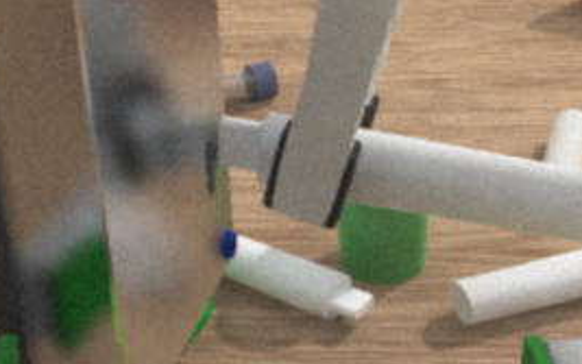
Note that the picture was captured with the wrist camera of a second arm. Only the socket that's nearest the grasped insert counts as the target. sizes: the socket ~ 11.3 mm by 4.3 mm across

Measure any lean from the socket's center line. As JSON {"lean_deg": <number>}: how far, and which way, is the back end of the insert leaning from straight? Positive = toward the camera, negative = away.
{"lean_deg": -2}
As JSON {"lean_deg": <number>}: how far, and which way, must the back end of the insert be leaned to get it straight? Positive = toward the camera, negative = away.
{"lean_deg": 2}
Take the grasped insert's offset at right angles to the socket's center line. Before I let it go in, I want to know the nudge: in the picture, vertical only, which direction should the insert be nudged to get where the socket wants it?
Down
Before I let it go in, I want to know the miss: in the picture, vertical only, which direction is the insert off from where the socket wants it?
Up
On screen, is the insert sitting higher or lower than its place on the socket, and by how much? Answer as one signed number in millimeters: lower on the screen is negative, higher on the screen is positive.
+5.1 mm
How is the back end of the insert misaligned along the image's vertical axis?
Tilted down
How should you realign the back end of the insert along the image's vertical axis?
Tilt it up
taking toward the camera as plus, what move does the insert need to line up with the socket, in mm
+3.4 mm
